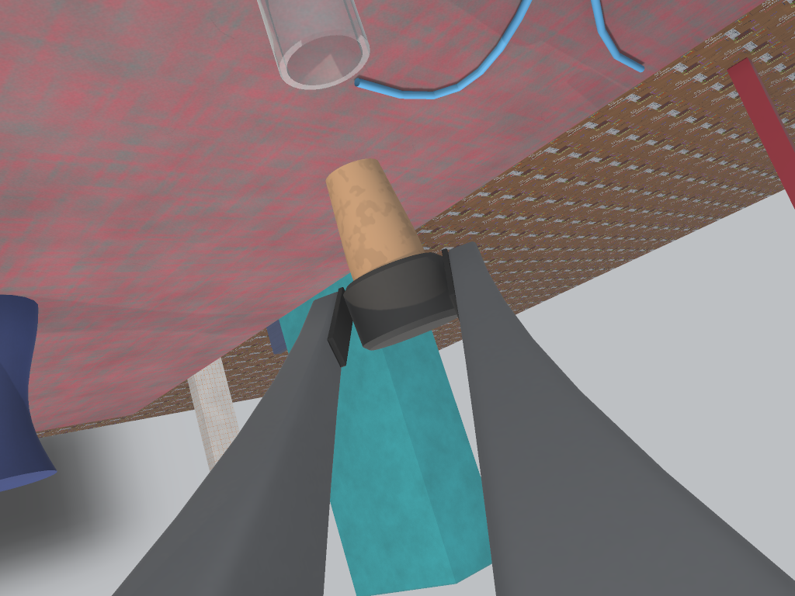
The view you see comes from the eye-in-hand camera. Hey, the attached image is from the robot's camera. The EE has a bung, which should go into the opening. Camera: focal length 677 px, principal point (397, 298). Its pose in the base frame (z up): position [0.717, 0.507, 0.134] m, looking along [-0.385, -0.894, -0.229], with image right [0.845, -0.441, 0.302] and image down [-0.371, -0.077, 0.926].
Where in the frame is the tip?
(352, 172)
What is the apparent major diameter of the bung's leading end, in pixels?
56 px
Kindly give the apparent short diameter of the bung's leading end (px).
19 px
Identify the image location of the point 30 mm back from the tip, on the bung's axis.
(410, 321)
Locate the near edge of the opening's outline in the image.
(317, 38)
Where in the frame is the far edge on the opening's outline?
(331, 82)
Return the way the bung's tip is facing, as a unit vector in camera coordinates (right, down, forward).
[-0.36, -0.92, 0.14]
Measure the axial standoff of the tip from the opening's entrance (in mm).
20.3 mm
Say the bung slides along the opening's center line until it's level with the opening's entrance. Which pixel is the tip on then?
(322, 80)
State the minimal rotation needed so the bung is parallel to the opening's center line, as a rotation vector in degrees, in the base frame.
[-6, -1, 0]
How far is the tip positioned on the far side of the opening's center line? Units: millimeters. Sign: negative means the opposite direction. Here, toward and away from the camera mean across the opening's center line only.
5.6
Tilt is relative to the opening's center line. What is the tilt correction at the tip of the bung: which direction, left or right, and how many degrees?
Right, 3.2°
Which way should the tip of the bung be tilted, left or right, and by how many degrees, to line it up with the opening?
Right, 3.2 degrees
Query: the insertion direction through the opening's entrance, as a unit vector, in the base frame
[0.00, 0.00, -1.00]
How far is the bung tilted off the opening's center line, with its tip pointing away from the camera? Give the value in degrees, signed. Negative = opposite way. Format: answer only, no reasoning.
-5.3
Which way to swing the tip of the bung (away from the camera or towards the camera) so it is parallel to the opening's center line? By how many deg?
Away, 5.3°
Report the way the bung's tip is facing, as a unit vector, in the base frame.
[-0.02, 0.11, -0.99]
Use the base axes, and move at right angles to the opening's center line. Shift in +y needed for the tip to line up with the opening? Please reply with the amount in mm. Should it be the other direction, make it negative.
4.5
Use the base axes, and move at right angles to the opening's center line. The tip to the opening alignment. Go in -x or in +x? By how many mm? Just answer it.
+x, 3.7 mm
